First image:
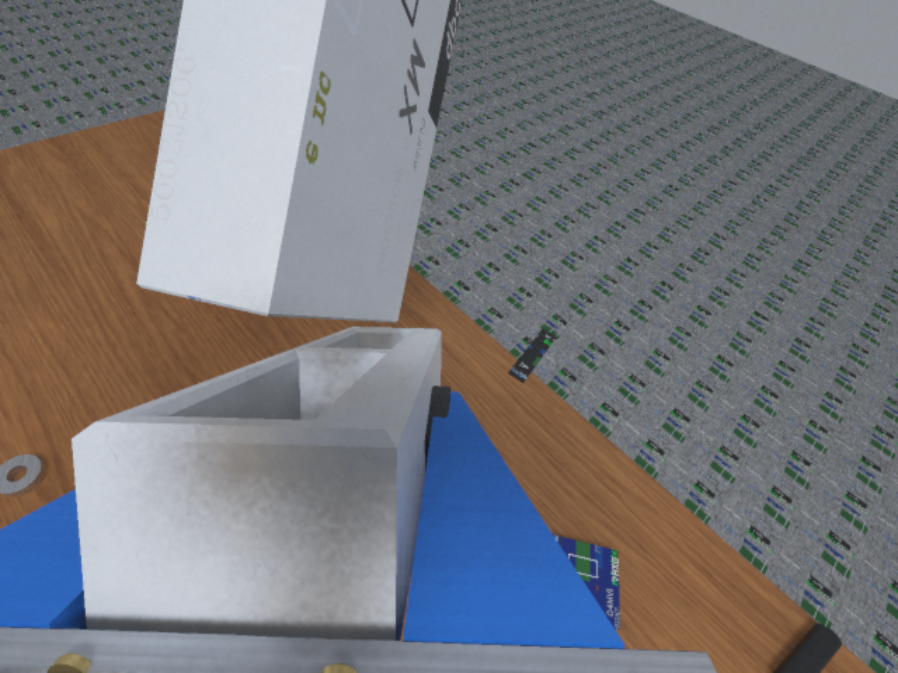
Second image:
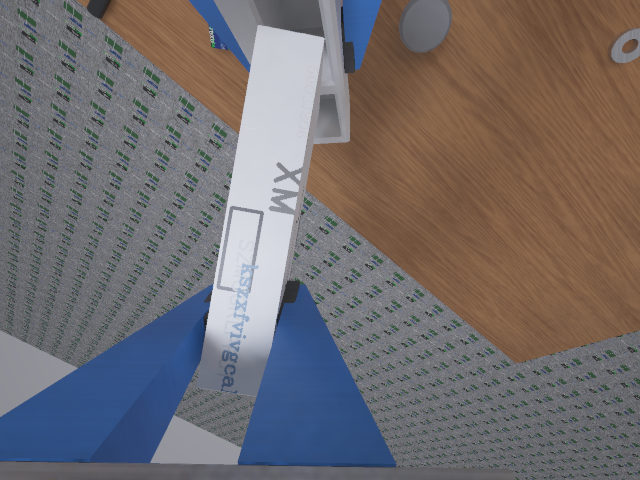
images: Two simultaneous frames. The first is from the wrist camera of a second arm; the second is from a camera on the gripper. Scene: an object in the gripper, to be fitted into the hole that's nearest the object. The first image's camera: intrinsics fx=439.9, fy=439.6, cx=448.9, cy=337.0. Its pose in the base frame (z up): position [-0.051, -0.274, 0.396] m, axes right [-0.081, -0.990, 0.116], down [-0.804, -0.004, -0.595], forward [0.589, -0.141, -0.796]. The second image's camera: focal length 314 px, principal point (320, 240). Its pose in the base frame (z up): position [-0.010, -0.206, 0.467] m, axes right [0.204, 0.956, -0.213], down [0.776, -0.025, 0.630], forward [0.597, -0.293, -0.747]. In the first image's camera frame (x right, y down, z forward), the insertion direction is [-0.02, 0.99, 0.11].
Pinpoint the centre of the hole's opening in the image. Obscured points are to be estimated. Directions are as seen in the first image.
(301, 373)
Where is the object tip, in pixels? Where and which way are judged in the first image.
(305, 310)
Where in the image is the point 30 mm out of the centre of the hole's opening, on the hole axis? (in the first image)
(299, 239)
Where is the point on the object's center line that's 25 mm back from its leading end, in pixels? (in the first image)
(326, 198)
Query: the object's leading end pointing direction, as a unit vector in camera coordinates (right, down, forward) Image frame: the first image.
[-0.20, 0.98, 0.06]
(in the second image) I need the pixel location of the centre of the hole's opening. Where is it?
(298, 45)
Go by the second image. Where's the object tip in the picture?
(295, 76)
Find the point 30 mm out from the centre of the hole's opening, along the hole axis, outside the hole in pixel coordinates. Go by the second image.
(297, 109)
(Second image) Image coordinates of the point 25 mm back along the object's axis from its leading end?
(286, 131)
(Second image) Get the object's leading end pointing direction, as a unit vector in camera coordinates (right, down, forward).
[0.17, -0.99, -0.01]
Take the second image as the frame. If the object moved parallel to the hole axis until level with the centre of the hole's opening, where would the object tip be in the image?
(295, 45)
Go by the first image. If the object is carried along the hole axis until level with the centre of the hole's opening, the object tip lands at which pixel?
(306, 373)
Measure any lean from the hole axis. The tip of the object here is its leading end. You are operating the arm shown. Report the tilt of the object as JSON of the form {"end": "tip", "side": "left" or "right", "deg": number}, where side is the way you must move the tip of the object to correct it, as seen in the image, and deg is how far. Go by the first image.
{"end": "tip", "side": "right", "deg": 11}
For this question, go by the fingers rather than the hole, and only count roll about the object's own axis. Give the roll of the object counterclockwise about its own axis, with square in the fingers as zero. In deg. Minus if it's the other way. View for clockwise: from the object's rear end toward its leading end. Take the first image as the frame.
-3
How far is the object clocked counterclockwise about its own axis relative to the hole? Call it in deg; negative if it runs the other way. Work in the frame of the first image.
-10
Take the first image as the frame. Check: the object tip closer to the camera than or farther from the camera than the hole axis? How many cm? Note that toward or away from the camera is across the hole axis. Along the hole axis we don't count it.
0.0 cm
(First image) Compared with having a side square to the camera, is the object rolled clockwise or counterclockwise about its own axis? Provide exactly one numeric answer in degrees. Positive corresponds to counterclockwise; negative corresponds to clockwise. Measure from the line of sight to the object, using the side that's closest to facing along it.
-29
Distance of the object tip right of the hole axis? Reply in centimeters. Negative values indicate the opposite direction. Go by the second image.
-0.1
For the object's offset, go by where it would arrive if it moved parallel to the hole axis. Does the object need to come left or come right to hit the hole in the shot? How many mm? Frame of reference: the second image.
Right, 1 mm
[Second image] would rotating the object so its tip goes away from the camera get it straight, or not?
yes
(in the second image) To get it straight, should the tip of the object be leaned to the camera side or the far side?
Lean it 5° to the far side.
